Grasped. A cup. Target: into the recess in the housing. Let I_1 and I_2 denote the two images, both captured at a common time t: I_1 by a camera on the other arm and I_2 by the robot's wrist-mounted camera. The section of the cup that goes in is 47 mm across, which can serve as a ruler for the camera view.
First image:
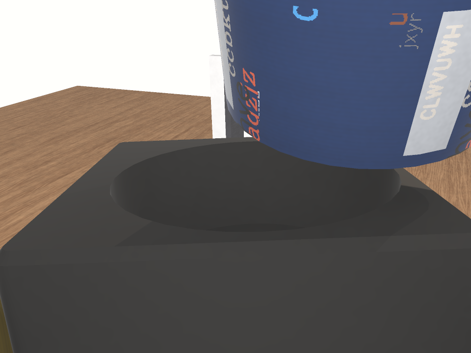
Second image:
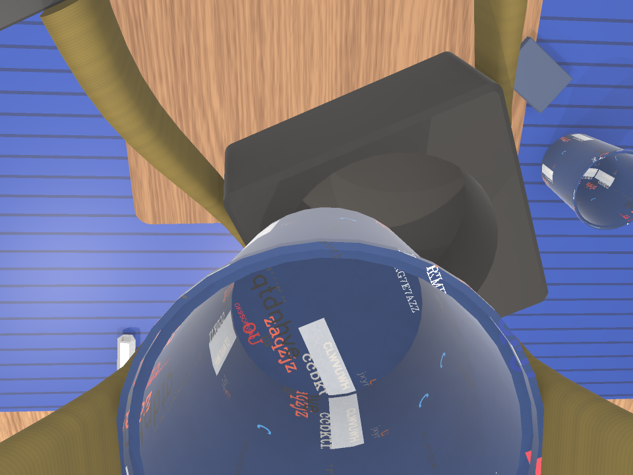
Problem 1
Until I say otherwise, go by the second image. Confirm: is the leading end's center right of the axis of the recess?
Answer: No
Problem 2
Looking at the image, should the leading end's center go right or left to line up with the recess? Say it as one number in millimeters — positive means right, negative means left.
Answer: 18.9
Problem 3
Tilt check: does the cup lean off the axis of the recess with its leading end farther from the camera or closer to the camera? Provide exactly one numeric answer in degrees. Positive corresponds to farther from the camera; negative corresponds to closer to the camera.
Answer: 21
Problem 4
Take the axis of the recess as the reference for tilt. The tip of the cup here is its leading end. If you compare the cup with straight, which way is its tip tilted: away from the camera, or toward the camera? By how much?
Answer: Away from the camera, 21 degrees
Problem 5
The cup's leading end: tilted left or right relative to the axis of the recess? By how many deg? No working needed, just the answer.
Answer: 1° right
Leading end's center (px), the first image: [350, 93]
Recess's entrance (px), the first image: [253, 172]
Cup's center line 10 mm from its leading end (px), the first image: [358, 41]
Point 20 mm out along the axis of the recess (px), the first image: [250, 76]
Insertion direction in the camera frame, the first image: [0.04, 0.95, 0.30]
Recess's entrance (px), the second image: [390, 256]
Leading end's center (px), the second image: [326, 305]
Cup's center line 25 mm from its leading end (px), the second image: [327, 345]
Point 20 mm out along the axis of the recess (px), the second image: [410, 301]
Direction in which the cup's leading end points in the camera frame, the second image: [0.00, -0.19, 0.98]
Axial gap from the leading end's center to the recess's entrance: 16.5 mm
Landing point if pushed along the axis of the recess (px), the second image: [317, 267]
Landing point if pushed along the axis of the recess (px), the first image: [347, 177]
